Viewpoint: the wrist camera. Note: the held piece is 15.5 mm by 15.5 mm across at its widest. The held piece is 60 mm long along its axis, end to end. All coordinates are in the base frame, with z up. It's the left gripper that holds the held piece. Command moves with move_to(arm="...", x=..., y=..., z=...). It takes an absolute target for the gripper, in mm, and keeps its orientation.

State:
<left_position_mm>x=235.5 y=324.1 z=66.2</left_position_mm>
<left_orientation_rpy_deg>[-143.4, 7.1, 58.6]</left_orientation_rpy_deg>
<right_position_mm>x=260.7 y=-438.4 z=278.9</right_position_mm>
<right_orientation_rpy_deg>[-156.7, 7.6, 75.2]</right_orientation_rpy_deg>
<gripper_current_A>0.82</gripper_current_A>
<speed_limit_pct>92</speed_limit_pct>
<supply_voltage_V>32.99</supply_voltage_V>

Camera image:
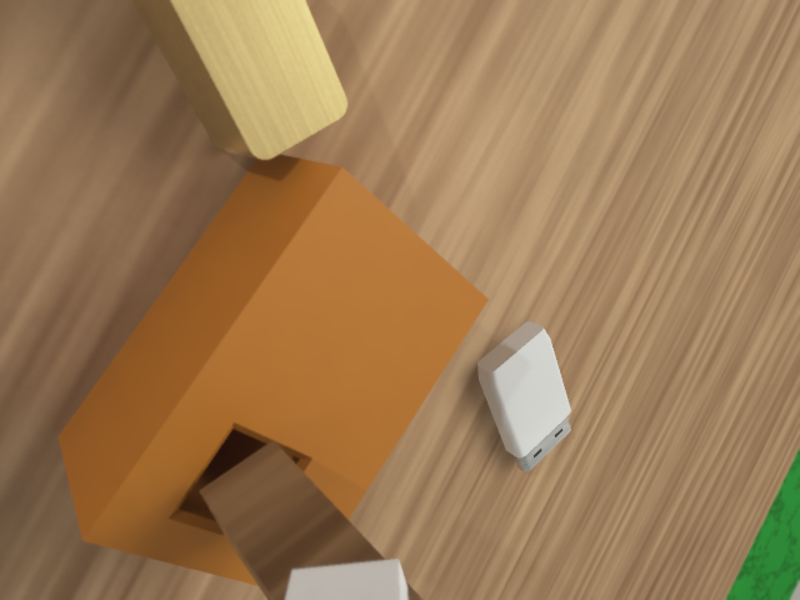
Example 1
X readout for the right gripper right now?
260.7
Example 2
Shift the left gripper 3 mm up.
move_to(arm="left", x=235.5, y=324.1, z=69.2)
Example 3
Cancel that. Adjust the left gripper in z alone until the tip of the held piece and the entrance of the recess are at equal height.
move_to(arm="left", x=235.5, y=324.1, z=64.8)
